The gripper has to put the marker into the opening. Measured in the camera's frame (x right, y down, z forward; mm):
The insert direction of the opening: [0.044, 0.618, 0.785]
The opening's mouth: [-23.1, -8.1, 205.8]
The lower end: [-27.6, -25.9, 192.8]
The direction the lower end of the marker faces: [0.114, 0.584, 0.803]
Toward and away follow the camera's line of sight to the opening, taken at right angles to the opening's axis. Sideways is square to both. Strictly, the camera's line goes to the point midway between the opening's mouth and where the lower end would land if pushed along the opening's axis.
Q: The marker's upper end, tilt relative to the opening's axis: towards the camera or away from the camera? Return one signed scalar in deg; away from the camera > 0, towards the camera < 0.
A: -1
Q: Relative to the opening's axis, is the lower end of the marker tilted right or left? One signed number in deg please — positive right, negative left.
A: 4
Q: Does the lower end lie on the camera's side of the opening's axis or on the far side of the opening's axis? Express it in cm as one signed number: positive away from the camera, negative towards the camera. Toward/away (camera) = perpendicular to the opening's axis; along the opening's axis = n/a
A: 0.66
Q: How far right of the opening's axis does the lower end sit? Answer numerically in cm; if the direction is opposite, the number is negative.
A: -0.22
